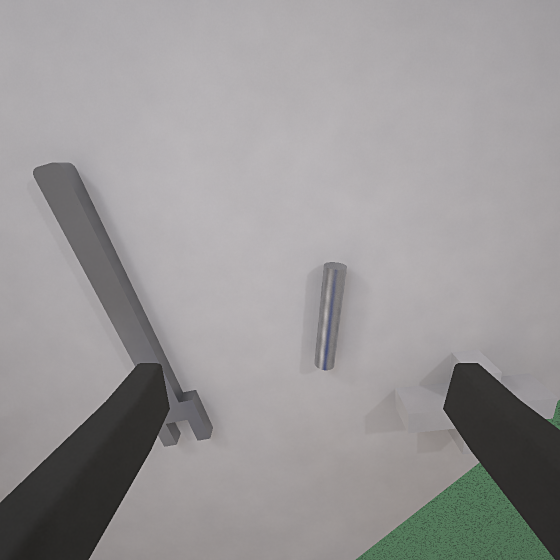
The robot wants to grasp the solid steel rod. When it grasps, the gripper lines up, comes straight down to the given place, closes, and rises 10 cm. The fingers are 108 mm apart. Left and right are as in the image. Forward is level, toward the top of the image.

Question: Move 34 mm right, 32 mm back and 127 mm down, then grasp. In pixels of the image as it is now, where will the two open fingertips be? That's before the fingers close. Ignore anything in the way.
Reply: [269, 308] and [400, 307]

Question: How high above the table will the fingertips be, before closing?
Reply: 23 mm

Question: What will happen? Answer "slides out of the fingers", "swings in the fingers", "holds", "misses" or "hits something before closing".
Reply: misses
